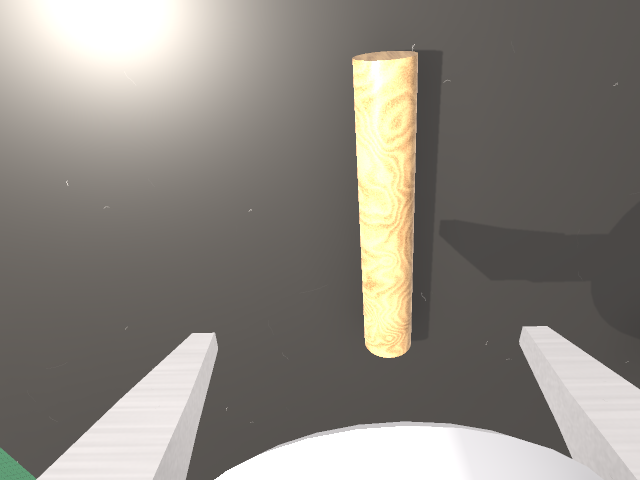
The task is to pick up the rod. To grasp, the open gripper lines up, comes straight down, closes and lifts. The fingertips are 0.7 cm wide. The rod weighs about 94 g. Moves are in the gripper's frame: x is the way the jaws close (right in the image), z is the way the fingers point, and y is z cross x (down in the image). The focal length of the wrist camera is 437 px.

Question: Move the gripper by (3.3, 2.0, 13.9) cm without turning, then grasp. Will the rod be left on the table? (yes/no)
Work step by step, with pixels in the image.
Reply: Open fingertips: (324, 206) and (482, 202)
Their height above the table: 0.8 cm
Way in: clear.
The fingers overlap it by 2.4 cm from their tips.
Width at the pads: 3.2 cm
Once gripped, the pads press on it head-on.
Weight: about 94 g
Center of mass: (386, 223), 0.9 cm horizontally from the middle of where it's gripped
The pads can hold that.
Answer: no

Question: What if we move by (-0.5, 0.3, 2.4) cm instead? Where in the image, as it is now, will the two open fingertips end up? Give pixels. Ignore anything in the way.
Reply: (218, 302) and (480, 296)

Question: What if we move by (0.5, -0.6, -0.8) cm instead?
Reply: (225, 343) and (554, 337)

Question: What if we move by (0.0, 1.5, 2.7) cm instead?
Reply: (237, 321) and (486, 316)

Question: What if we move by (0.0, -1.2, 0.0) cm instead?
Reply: (210, 309) and (528, 302)

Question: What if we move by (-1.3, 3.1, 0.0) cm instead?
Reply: (194, 406) and (467, 402)

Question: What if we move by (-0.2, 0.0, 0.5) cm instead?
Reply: (214, 329) and (509, 323)

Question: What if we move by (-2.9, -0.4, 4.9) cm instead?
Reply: (171, 252) and (403, 246)
